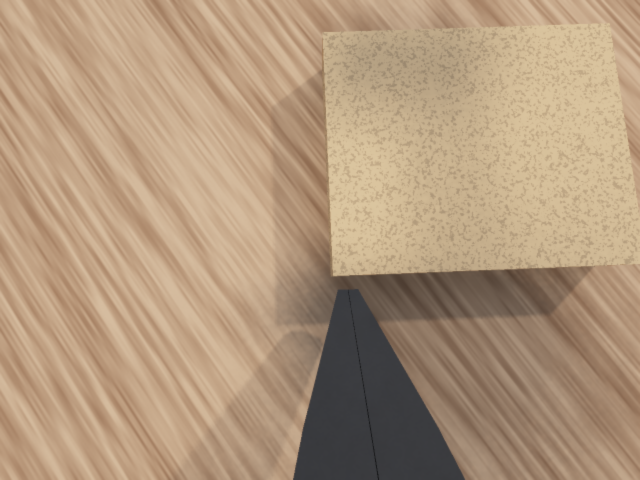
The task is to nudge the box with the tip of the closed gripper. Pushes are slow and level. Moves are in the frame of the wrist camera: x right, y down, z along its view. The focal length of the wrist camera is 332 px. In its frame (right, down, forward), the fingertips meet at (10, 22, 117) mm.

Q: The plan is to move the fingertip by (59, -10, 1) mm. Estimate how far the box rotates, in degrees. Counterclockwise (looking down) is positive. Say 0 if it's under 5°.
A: 0
